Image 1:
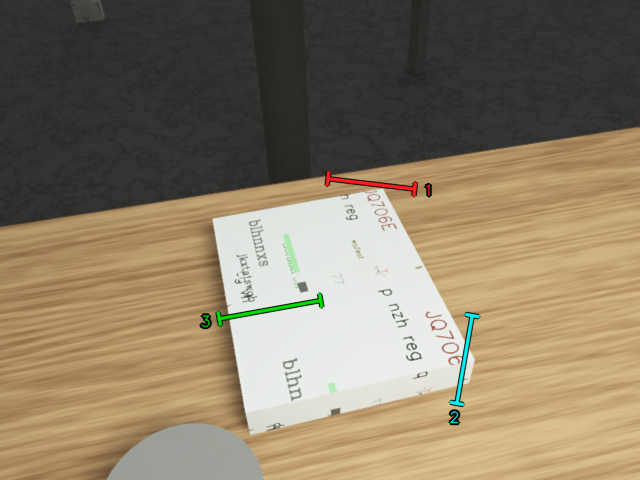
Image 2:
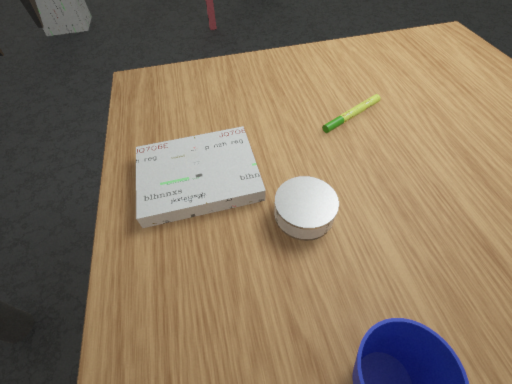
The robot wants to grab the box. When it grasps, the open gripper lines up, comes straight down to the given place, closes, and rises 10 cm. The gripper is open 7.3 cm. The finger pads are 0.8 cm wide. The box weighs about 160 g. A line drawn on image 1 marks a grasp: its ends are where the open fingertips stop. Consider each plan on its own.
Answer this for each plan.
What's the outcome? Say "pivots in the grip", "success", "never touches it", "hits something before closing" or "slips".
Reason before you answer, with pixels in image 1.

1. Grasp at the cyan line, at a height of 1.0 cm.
Open fingertips: (456, 403) and (472, 315)
Way in: clear.
The fingers overlap it by 1.5 cm from their tips.
They meet a corner or a slope.
That's too steep for friction to hold.
Answer: slips

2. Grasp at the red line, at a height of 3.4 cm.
Open fingertips: (327, 178) and (414, 189)
Way in: clear.
Between the pads: nothing. They close 0.9 cm short of it.
Answer: never touches it
